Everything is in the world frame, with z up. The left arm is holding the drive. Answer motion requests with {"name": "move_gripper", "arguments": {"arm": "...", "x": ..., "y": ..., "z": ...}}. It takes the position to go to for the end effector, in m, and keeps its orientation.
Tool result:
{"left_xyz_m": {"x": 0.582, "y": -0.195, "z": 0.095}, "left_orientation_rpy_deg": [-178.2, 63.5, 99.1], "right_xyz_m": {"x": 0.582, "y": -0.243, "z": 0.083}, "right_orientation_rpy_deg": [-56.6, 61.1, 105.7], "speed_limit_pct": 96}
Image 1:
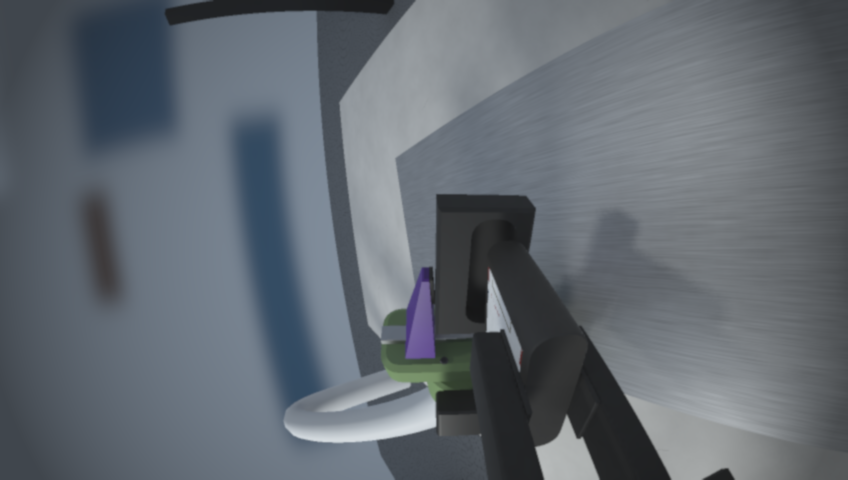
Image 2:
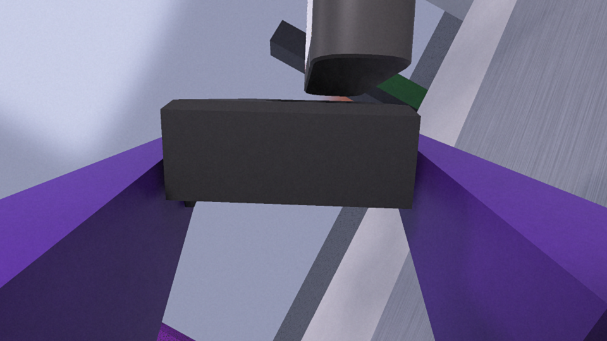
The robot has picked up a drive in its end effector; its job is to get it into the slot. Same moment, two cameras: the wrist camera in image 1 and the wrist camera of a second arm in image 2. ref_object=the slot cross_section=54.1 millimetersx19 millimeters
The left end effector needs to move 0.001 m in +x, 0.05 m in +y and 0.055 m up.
{"name": "move_gripper", "arguments": {"arm": "left", "x": 0.583, "y": -0.145, "z": 0.150}}
